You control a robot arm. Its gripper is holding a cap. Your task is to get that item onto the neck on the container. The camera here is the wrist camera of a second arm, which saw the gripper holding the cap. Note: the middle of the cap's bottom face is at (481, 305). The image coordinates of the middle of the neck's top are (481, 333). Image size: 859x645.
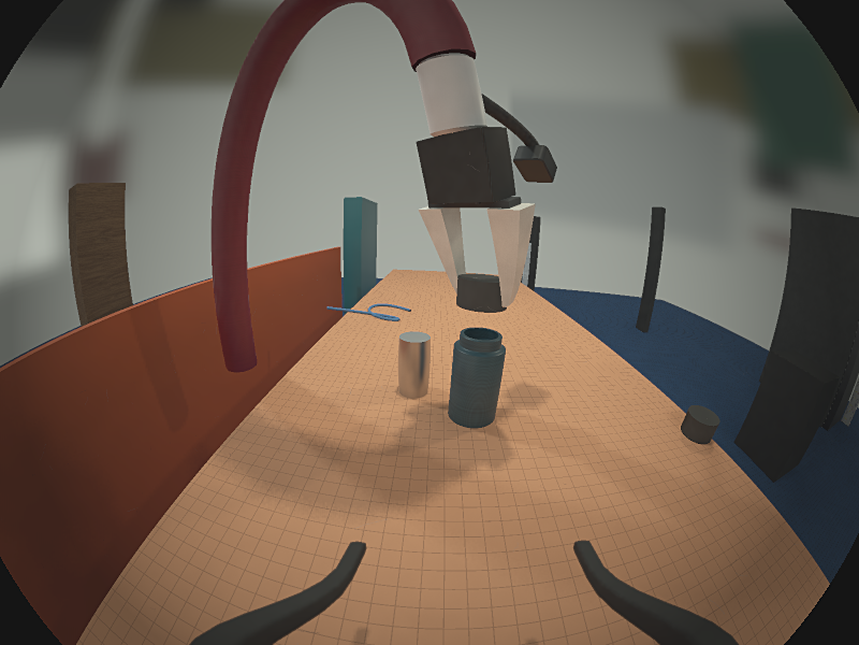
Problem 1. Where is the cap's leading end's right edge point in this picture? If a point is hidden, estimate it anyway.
(506, 308)
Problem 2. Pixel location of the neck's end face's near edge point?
(480, 341)
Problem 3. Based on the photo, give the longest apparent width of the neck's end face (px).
41 px
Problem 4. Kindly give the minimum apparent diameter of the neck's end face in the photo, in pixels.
14 px
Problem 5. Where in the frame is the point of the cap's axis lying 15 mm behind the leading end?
(482, 290)
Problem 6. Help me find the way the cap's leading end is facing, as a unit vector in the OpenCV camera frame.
[-0.04, 0.95, 0.31]
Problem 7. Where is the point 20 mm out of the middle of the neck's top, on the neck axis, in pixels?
(483, 314)
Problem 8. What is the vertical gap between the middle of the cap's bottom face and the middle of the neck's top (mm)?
29 mm
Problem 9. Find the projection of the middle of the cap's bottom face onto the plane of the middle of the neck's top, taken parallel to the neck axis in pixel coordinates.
(478, 334)
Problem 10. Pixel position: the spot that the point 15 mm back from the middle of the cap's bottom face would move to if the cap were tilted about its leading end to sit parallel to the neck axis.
(482, 290)
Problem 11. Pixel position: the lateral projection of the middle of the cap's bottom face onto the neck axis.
(484, 305)
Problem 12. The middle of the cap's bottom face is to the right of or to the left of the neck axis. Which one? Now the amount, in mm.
left, 2 mm
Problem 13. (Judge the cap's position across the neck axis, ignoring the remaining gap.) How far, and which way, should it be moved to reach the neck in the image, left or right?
2 mm right
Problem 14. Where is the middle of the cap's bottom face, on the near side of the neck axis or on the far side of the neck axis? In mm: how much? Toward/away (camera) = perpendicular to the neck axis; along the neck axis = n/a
Hard to tell from this view: probably between 13 mm to the near side and 1 mm to the far side. I'd look again from closer, or from another side.
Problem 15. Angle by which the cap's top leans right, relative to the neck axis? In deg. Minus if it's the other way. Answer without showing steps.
0.0
